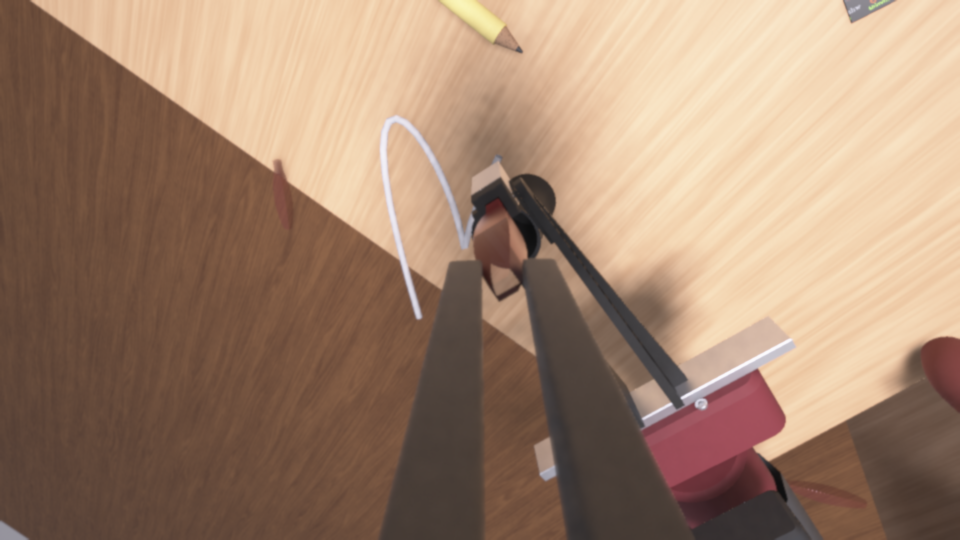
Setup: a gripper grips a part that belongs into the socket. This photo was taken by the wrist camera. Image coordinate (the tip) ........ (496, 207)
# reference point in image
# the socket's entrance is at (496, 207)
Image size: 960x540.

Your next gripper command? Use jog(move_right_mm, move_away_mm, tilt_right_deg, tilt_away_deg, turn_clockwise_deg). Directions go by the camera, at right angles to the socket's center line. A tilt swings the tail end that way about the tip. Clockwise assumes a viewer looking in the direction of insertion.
jog(0.0, 0.0, 0, 0, 0)
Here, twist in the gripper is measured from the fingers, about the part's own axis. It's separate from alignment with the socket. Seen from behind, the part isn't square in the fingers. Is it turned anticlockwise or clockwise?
anticlockwise
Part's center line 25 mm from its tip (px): (498, 234)
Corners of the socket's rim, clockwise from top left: (484, 205), (498, 196), (507, 209), (493, 218)
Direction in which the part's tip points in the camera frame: [0.00, -0.39, 0.92]
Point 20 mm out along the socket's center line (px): (498, 227)
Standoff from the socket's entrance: 0 mm
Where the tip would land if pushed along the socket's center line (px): (495, 207)
